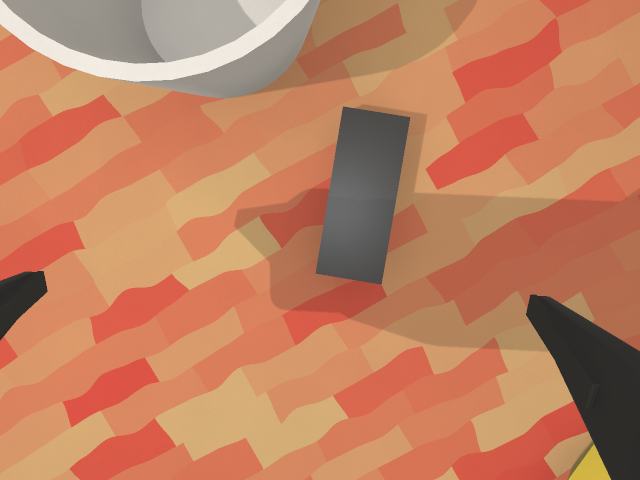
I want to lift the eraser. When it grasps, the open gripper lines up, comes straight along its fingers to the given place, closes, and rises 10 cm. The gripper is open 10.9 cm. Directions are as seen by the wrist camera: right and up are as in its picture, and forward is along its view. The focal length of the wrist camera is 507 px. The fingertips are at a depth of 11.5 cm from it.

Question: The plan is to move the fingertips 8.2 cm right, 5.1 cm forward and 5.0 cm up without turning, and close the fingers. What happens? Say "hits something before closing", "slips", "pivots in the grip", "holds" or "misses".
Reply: hits something before closing

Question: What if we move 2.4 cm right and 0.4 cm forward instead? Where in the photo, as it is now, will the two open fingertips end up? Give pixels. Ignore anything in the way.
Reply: (156, 279) and (623, 301)

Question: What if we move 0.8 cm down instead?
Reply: (46, 314) and (527, 338)
